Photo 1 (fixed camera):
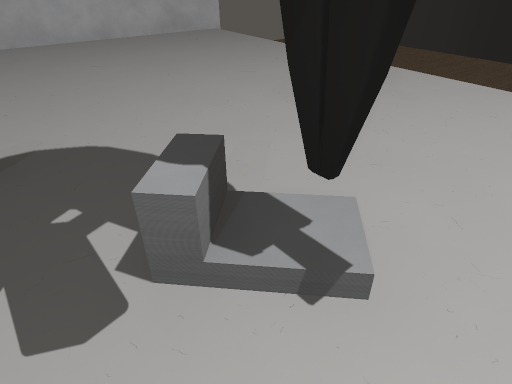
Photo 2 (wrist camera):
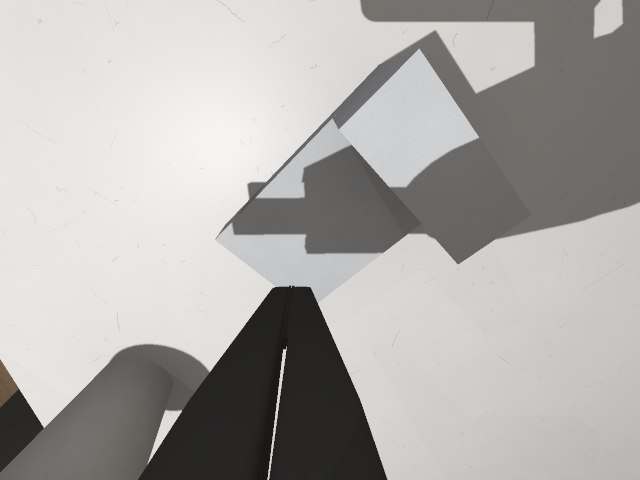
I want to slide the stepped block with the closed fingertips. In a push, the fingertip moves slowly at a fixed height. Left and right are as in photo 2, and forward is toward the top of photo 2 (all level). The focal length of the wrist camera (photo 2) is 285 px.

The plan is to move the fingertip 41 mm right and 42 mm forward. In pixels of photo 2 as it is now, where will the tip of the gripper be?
(423, 177)

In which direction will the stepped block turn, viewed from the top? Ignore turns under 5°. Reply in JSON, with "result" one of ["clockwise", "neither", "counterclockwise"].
{"result": "neither"}

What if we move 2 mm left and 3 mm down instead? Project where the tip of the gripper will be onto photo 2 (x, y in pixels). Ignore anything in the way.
(287, 286)
